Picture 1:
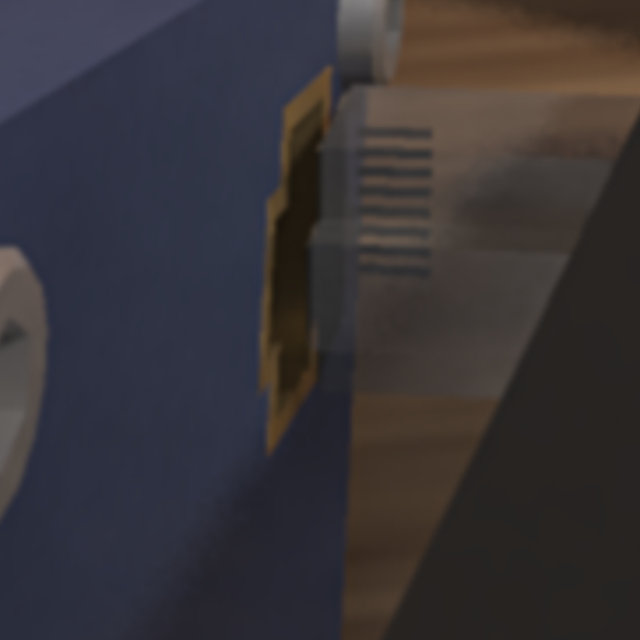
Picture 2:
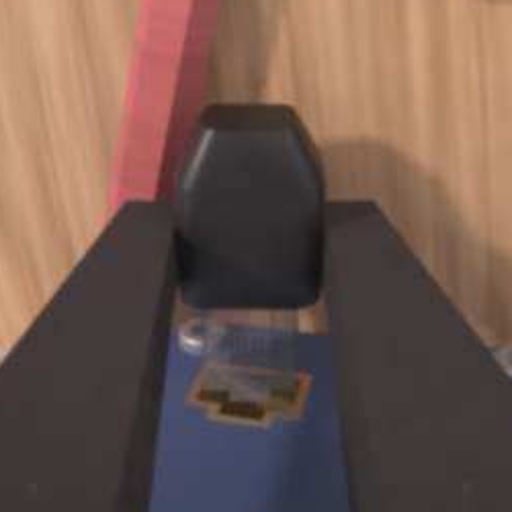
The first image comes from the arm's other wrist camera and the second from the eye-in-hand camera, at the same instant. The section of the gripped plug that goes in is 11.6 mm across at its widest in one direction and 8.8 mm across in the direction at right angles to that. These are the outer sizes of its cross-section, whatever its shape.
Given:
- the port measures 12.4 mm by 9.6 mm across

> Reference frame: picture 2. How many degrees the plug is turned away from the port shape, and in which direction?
13° counterclockwise
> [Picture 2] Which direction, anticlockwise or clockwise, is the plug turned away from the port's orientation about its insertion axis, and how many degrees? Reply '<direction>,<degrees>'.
anticlockwise,13
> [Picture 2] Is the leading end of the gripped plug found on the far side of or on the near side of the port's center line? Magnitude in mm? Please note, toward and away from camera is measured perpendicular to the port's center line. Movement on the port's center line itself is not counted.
far side, 1.6 mm
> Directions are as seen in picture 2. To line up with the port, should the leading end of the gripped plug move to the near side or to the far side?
near side
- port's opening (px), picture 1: (300, 250)
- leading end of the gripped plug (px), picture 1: (331, 234)
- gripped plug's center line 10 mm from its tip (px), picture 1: (550, 243)
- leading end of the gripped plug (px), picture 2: (249, 376)
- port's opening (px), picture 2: (249, 390)
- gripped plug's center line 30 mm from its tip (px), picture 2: (249, 170)
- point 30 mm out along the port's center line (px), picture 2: (249, 184)
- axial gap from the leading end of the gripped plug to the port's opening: 1.1 mm
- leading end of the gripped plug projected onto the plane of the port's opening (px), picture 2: (249, 382)
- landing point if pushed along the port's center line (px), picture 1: (308, 233)
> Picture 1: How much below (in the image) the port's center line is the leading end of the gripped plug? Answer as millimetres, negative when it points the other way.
-0.8
